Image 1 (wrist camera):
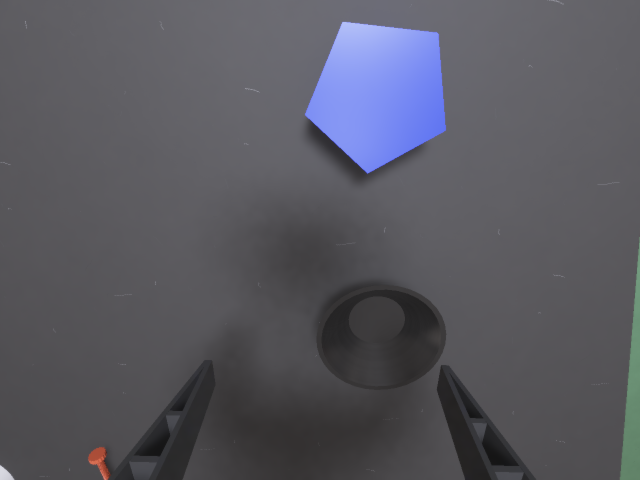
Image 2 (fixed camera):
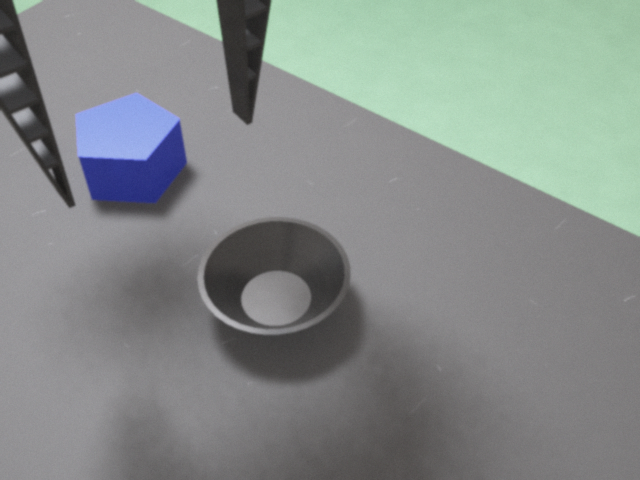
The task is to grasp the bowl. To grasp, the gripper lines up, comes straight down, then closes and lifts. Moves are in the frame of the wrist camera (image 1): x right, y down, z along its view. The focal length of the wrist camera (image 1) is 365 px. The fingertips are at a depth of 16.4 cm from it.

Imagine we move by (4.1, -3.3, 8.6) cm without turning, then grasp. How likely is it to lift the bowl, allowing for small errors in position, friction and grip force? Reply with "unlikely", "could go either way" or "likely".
unlikely

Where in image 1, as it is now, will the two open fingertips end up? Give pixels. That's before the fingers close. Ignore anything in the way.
(310, 279) and (458, 281)

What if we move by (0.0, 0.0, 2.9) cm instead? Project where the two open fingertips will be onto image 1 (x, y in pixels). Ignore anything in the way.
(229, 352) and (420, 356)

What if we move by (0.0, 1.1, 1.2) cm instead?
(221, 386) and (430, 391)

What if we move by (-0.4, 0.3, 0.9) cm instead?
(211, 372) and (424, 377)

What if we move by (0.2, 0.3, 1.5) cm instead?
(226, 366) and (432, 371)

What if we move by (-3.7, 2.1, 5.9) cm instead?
(180, 371) and (345, 375)

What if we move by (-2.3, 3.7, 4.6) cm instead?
(197, 407) and (372, 411)

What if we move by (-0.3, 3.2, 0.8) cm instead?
(212, 433) and (426, 438)

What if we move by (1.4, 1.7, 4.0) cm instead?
(259, 377) and (440, 381)
